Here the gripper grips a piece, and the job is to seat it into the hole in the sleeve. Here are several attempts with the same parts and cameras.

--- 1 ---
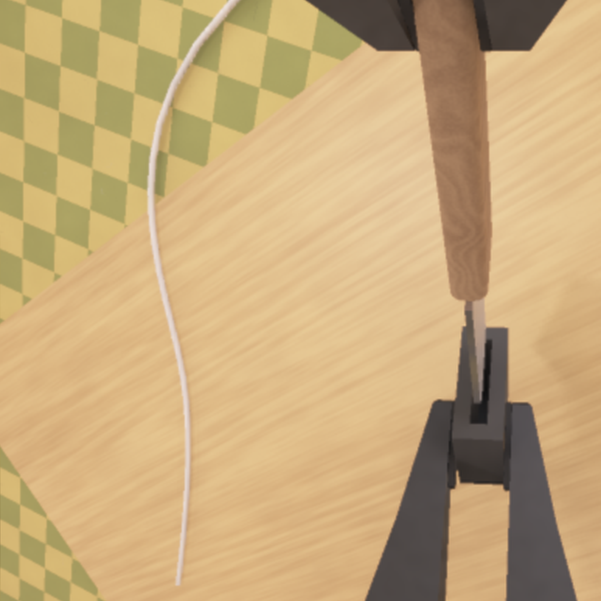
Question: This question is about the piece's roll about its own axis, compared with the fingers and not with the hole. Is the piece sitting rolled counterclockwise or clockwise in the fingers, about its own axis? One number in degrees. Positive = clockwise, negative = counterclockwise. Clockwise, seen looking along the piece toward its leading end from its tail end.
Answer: 0
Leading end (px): (481, 377)
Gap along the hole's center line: 2 mm

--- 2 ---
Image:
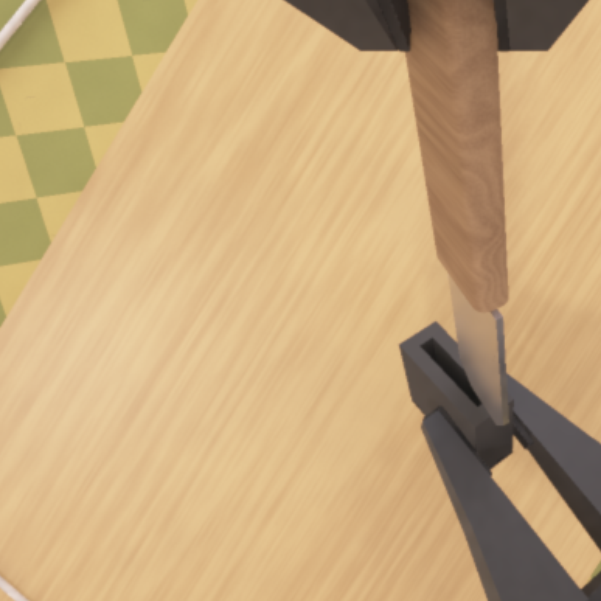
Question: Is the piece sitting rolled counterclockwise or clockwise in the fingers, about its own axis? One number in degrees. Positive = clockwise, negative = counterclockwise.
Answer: -31
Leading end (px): (485, 404)
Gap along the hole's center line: 3 mm
